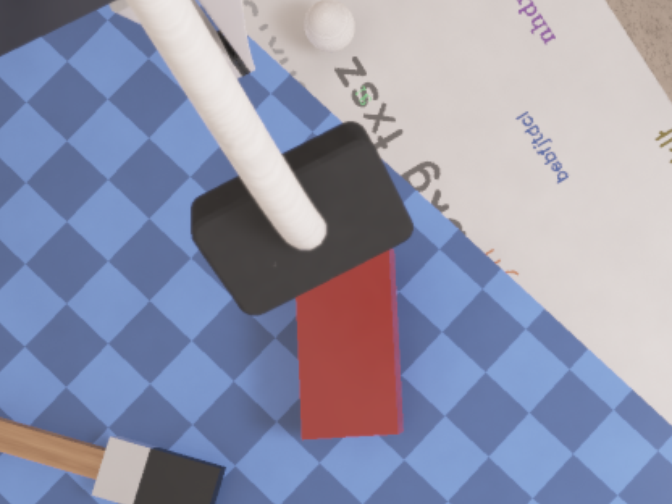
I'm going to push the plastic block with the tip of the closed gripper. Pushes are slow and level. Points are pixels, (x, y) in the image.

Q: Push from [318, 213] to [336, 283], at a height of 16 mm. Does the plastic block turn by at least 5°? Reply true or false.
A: false
